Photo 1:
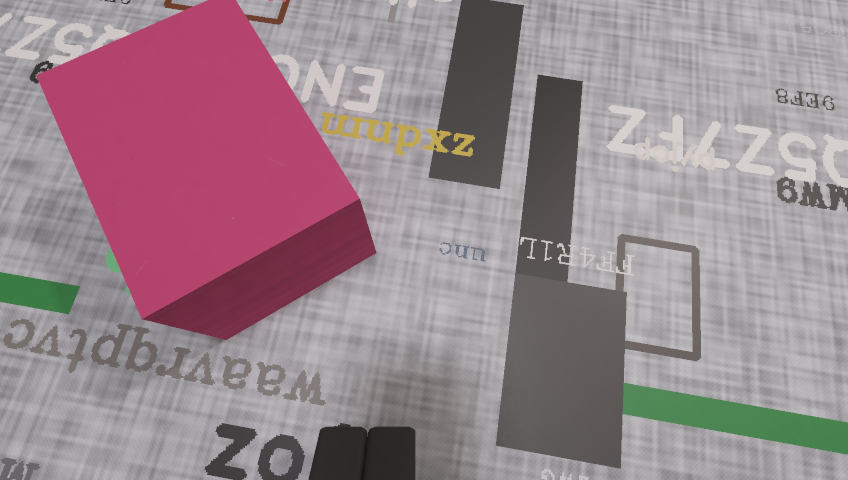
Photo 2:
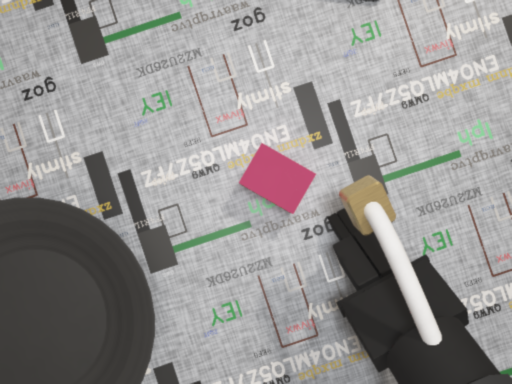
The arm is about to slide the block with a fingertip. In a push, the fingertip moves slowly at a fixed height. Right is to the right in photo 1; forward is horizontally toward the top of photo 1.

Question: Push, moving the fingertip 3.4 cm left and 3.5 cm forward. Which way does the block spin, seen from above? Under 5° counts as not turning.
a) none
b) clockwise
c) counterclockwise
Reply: b

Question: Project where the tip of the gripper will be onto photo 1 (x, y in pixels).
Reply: [228, 289]

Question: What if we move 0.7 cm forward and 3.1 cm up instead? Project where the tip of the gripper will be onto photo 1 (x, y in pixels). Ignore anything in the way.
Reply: [350, 437]
